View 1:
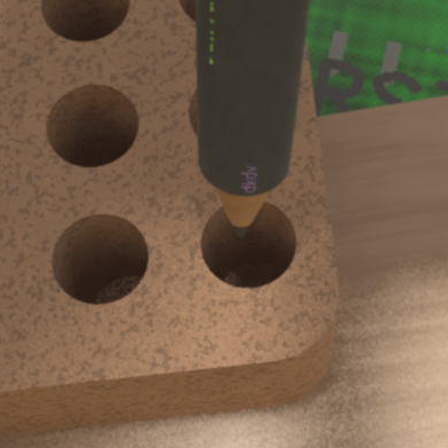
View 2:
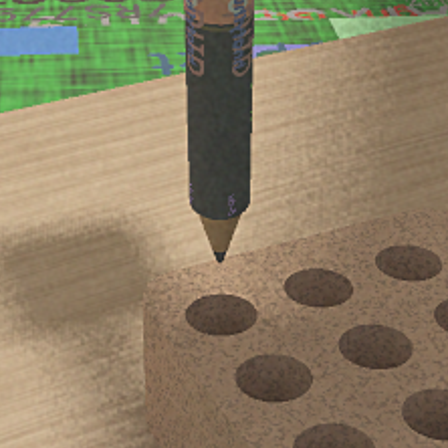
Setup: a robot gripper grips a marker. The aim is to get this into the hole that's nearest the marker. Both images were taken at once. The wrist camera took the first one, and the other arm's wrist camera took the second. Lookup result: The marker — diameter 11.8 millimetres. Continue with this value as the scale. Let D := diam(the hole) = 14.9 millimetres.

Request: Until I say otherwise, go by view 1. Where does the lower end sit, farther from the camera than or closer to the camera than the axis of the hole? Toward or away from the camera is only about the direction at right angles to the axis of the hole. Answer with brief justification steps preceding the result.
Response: View 1: lower end at [240, 233], hole at [248, 242]
View 2: lower end at [219, 261], hole at [221, 314]
Let g be the gap along the axis, d the offset away from view 1's camera, and s the offset to the right in view 1
s ≈ -1.0 mm
In view 1 it looks 1.4 mm out along the axis: 0.37 g + 0.93 d + 0.01 s = 1.4
In view 2 it looks 10.7 mm out along the axis: 0.81 g - 0.51 d - 0.27 s = 10.7
Solving: g = 11.1 mm, d = -2.9 mm
=> Closer

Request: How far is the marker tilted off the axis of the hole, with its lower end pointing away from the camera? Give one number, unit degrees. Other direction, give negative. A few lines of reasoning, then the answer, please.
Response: Lower end at [240, 233]
30 mm back along its center line: [248, 87]
If it were straight, that would be at [225, 132]
The difference has a component of 45.1 px farther from the camera
At about 7.88 px/mm, that's 45.1 / 7.88 = 5.7 mm
Its top leans asin(5.7 / 30) = 11° that way, so its lower end points closer to the camera
=> -11

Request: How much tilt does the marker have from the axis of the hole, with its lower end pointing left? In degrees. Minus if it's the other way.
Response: 6

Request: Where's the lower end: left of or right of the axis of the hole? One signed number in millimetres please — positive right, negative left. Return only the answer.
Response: -1.0
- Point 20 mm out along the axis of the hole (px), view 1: [241, 188]
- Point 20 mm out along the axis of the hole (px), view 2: [222, 231]
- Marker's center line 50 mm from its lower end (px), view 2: [219, 59]
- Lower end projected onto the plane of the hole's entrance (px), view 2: [219, 306]
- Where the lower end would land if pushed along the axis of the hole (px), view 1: [244, 260]

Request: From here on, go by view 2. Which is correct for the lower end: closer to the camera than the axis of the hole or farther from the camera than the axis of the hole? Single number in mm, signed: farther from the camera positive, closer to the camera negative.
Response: 3.0

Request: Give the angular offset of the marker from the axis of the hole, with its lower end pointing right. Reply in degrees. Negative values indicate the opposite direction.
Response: 0

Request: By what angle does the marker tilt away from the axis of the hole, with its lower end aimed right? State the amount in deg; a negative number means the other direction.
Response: 0
